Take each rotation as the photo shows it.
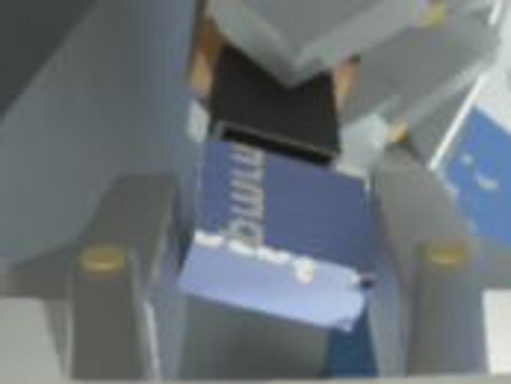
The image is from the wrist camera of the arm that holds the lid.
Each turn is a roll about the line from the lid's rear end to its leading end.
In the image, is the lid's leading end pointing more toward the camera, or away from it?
Away

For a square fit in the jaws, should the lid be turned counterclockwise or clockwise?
Counterclockwise
